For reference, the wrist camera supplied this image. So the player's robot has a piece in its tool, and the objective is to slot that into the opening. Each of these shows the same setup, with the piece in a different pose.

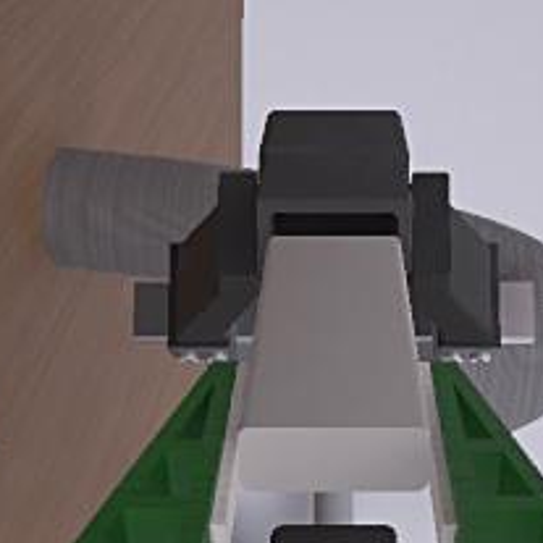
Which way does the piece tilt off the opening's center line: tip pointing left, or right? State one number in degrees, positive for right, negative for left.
0
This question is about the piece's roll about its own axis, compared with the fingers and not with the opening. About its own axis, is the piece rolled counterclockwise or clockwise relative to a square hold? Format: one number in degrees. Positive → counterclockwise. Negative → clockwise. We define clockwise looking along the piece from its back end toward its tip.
0
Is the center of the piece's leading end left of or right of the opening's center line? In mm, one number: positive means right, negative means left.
0.0
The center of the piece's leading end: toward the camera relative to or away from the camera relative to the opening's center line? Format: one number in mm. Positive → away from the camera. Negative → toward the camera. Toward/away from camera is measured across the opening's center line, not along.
0.0
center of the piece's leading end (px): [333, 261]
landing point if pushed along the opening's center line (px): [333, 238]
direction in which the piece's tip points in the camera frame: [0.00, -0.52, 0.86]

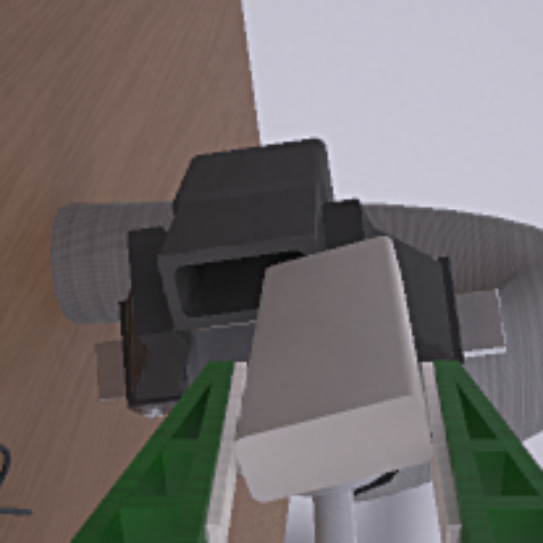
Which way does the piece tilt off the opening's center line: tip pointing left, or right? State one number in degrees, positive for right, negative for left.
0
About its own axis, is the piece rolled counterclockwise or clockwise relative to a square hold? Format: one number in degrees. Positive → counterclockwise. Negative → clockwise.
16
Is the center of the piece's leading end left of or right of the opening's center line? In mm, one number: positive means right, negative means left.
17.3
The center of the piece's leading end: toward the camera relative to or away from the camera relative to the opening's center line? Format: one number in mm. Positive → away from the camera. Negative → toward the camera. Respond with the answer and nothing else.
-4.5
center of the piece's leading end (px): [333, 275]
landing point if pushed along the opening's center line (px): [333, 273]
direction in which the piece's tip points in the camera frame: [0.00, -0.46, 0.89]

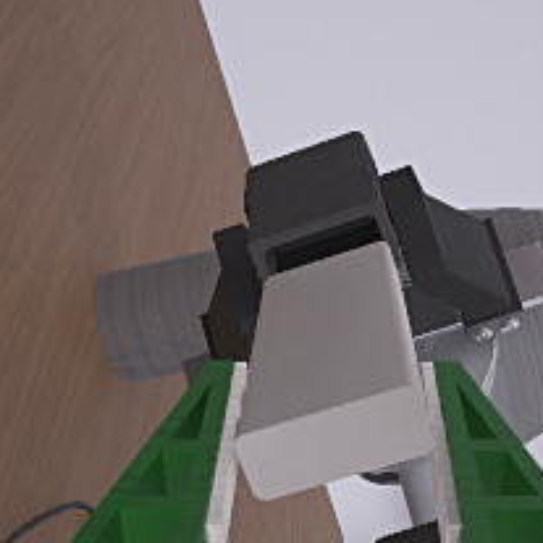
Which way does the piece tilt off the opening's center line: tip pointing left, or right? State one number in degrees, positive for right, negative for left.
3
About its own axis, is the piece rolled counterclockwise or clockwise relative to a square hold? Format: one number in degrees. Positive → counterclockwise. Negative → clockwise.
18
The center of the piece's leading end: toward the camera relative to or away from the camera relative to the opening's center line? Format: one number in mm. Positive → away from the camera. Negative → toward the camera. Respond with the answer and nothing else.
-3.3
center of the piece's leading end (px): [332, 283]
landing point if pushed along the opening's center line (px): [325, 240]
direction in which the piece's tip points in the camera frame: [-0.01, -0.42, 0.91]

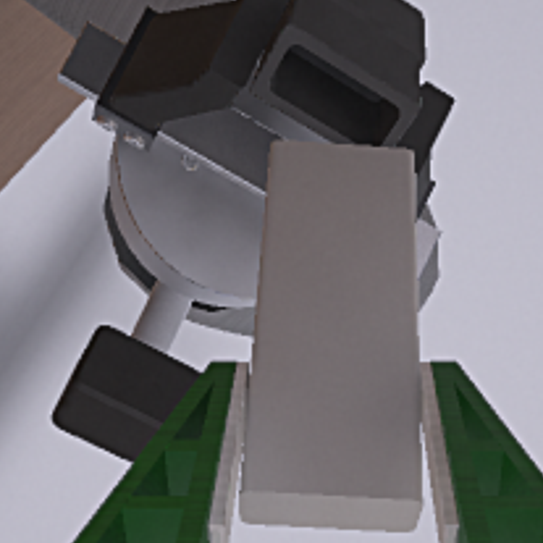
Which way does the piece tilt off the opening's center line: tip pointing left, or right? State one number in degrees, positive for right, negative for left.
-5
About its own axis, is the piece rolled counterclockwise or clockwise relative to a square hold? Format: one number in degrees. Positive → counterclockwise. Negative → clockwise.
-4
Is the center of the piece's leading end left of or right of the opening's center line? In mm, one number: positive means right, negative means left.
3.1
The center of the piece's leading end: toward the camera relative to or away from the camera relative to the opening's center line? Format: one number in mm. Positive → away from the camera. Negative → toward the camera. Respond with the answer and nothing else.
0.8
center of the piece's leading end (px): [341, 166]
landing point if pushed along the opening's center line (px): [349, 106]
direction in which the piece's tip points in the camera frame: [0.03, -0.84, 0.54]

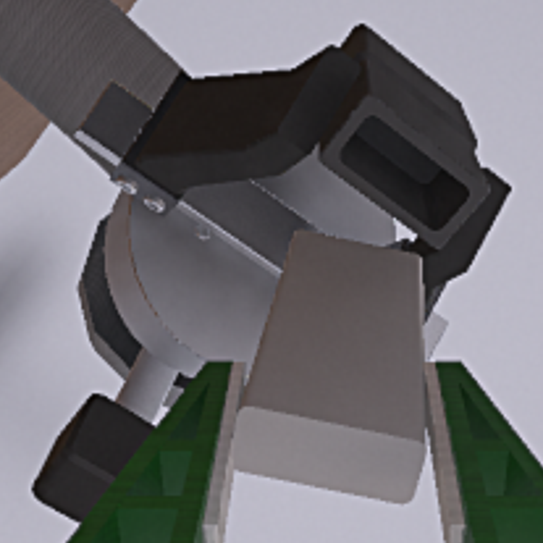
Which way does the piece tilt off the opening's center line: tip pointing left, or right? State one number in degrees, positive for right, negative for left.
4
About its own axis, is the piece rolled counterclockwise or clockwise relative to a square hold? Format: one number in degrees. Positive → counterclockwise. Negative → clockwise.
-11
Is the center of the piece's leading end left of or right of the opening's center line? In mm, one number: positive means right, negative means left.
-11.8
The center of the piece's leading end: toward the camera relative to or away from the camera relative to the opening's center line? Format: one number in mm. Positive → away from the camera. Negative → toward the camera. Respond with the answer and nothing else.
12.7
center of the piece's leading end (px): [353, 266]
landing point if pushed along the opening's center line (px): [352, 242]
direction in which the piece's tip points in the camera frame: [0.07, -0.49, 0.87]

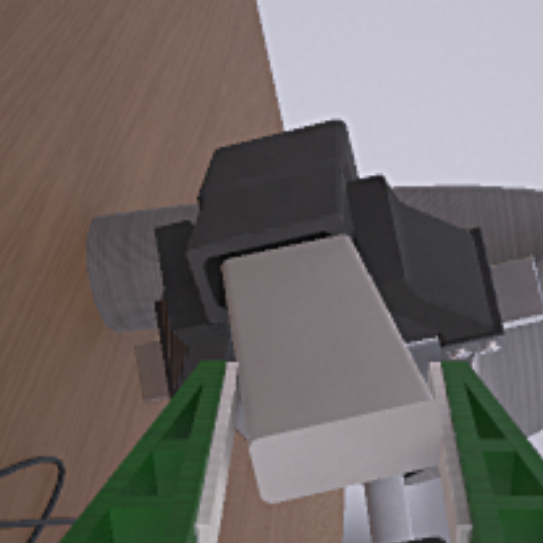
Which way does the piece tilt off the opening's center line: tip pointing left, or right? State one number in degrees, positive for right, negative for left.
-8
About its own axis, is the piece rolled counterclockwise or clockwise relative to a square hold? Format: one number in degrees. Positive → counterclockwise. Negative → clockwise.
10
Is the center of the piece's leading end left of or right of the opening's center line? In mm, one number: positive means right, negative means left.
3.3
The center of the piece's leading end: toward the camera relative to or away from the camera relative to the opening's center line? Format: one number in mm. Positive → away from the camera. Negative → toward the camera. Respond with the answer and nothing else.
-1.2
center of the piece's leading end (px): [290, 272]
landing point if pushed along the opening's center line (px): [290, 267]
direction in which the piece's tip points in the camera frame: [-0.15, -0.47, 0.87]

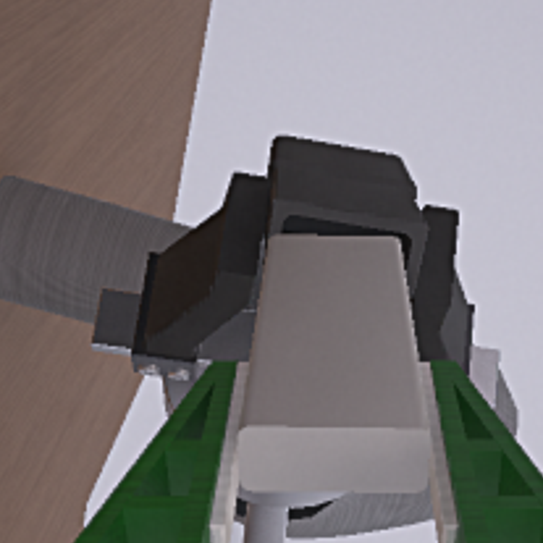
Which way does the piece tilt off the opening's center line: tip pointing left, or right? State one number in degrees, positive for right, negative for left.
3
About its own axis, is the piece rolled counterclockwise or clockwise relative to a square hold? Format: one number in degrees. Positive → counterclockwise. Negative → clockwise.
-1
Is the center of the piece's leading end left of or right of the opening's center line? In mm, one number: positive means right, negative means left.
-2.4
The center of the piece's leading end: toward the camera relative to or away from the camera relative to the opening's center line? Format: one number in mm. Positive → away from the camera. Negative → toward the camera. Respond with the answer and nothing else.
-0.9
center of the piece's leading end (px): [334, 261]
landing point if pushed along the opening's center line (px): [332, 248]
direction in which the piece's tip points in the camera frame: [0.00, -0.52, 0.86]
